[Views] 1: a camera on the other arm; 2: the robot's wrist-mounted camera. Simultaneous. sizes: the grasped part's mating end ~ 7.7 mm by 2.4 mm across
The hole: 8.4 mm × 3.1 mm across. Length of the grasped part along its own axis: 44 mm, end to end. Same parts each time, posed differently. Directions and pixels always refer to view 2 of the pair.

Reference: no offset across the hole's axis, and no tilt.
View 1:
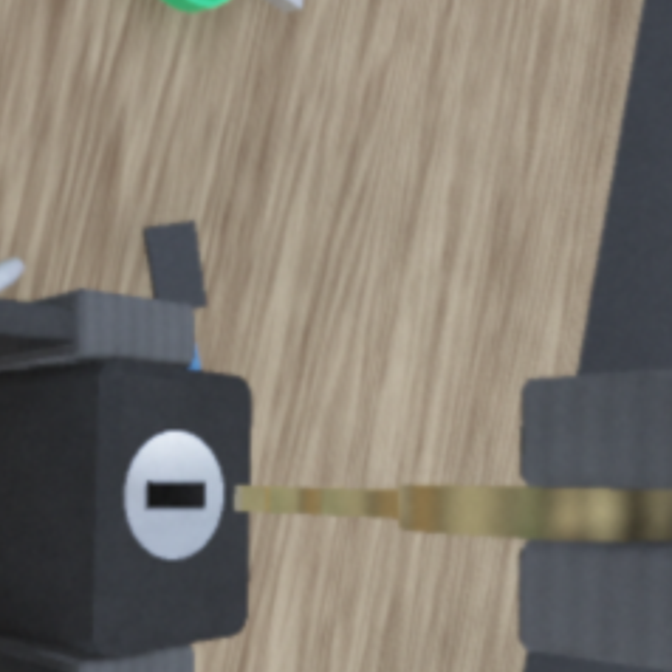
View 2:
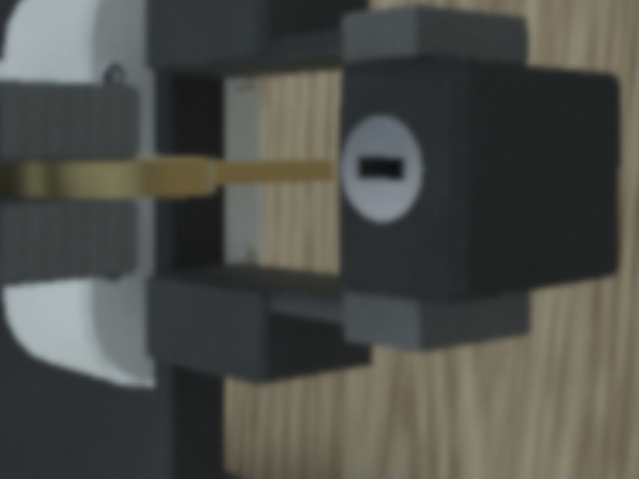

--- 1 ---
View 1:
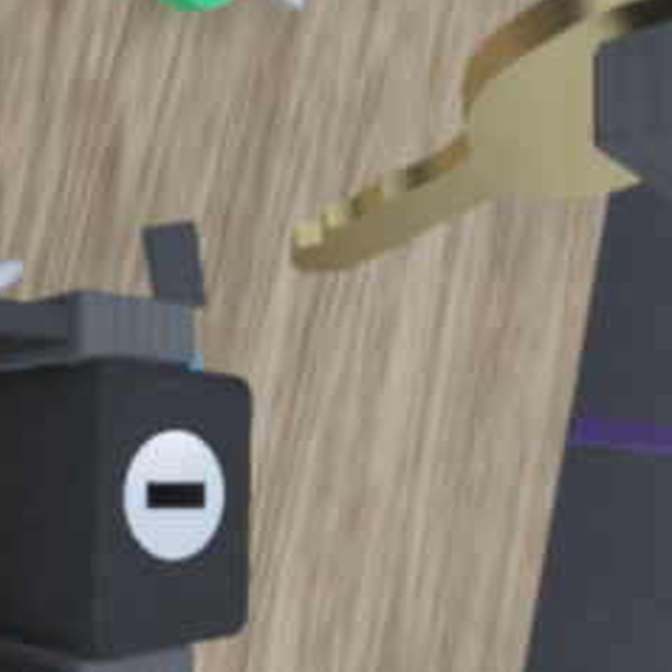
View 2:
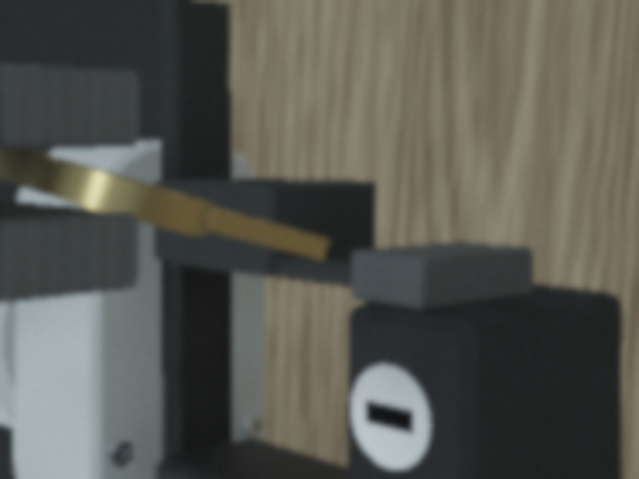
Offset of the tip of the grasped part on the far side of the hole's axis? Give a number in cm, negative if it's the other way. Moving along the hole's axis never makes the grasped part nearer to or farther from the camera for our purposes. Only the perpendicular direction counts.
-0.8
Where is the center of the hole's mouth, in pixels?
(389, 416)
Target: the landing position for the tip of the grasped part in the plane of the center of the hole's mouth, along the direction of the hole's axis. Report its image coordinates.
(400, 240)
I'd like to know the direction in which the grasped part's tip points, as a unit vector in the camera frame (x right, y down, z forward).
[0.68, 0.26, 0.68]

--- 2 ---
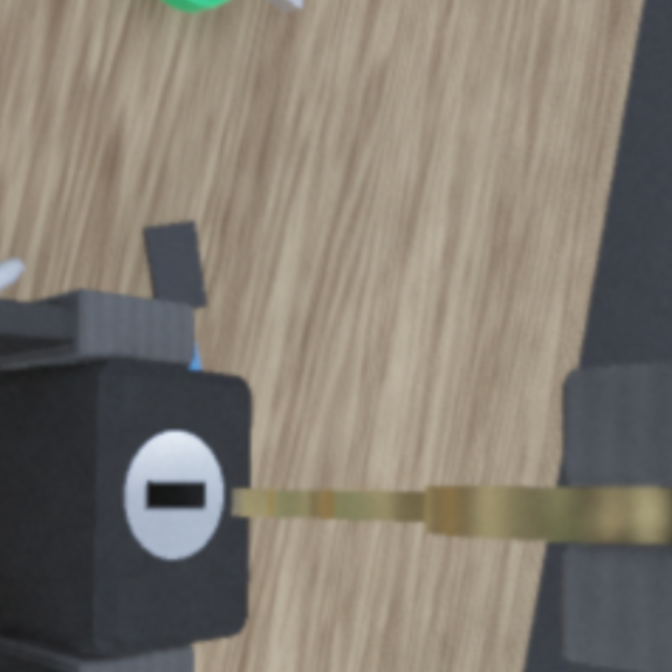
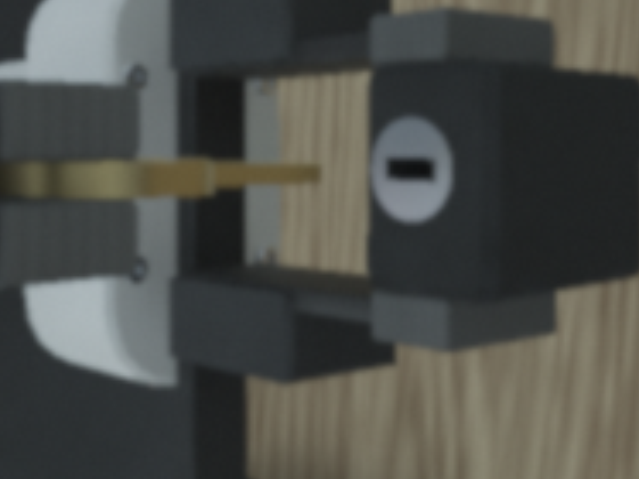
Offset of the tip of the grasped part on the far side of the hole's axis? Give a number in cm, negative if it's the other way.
0.4
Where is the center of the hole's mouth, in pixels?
(410, 169)
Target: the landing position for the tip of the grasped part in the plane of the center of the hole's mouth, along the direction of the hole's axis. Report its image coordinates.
(385, 170)
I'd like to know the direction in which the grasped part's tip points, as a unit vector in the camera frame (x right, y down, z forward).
[0.66, 0.03, 0.75]

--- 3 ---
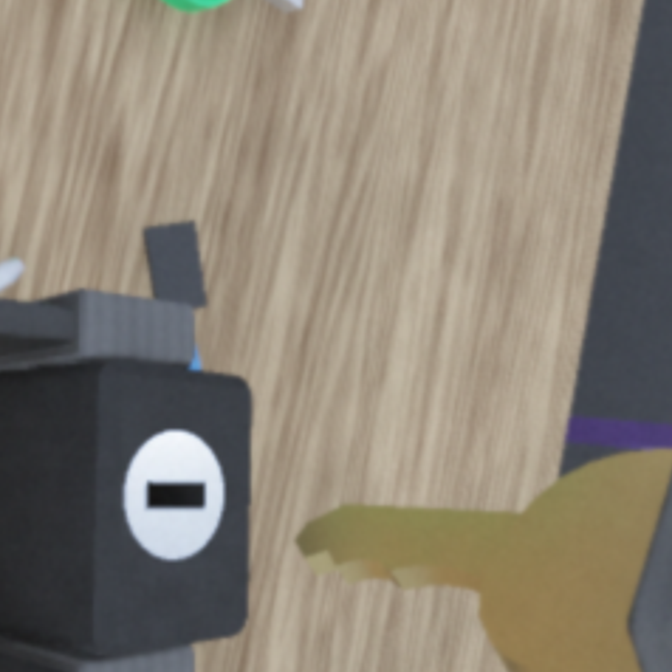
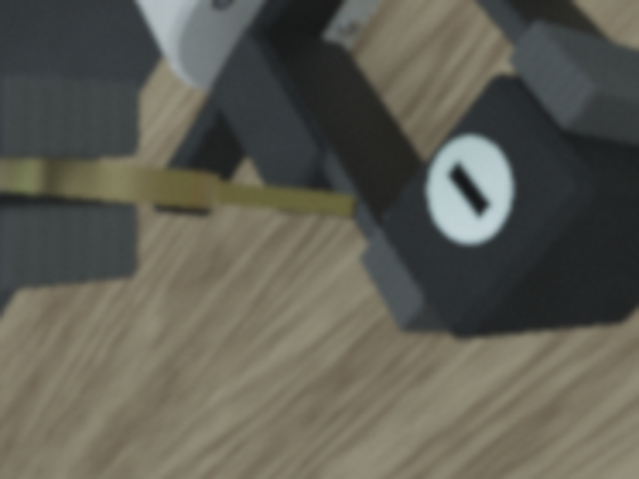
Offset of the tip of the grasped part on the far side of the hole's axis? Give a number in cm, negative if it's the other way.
0.3
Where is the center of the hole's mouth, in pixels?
(468, 189)
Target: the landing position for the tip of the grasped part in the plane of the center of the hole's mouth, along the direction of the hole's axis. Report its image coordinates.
(452, 208)
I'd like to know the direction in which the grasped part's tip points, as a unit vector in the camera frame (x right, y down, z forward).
[0.78, 0.12, 0.62]

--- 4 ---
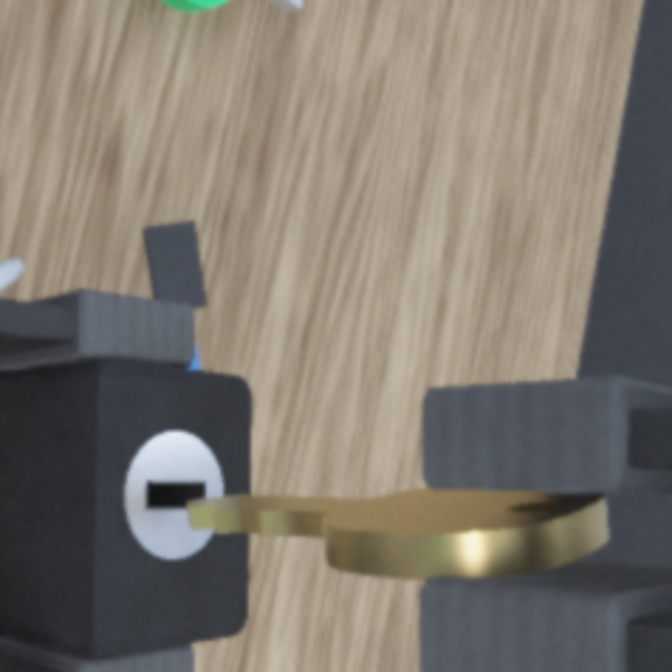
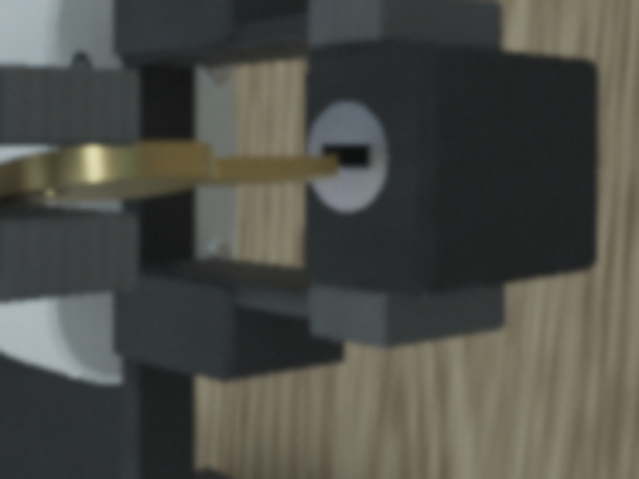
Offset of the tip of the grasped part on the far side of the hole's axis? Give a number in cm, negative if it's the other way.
0.0
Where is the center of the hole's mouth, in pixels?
(346, 156)
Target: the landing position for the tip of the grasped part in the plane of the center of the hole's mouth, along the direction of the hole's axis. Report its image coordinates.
(347, 169)
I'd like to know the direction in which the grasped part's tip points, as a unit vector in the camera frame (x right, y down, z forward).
[0.72, 0.02, 0.69]
